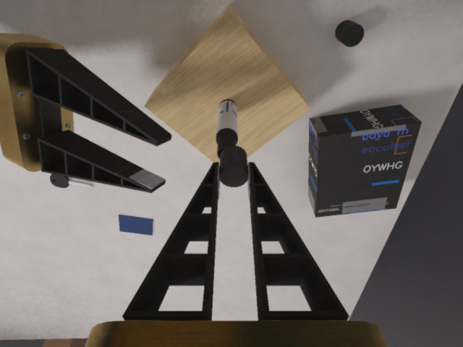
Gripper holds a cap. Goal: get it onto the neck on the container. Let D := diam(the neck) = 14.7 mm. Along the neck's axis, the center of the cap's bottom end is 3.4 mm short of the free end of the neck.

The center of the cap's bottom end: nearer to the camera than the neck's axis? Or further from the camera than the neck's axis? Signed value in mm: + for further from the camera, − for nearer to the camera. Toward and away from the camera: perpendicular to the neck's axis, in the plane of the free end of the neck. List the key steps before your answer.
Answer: Leading end at (233, 155), neck at (226, 154)
Gap along the axis ≈ 3.4 mm
Pushed straight on, it lands at (233, 153)
Its miss has a component of 0.7 px nearer to the camera
Scale that way ≈ 1.08 px/mm
Offset = 0.7 / 1.08 = 0.6 mm
So: -0.6
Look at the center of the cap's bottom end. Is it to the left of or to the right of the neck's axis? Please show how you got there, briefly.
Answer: Leading end at (233, 155), neck at (226, 154)
Gap along the axis ≈ 3.4 mm
Pushed straight on, it lands at (233, 153)
Its miss has a component of 7.0 px to the right
Scale that way ≈ 1.29 px/mm
Offset = 7.0 / 1.29 = 5.4 mm
So: right
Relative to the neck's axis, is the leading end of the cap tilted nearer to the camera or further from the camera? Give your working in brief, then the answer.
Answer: If it were straight, the cap would be seen about 34° from end-on
It's seen about 41° from end-on
Its tail end leans 41 - 34 = 7° further from the camera, so its leading end points nearer to the camera
So: nearer
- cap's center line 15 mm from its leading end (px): (233, 169)
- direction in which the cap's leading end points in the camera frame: [0.00, -0.70, 0.71]
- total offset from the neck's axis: 5.5 mm
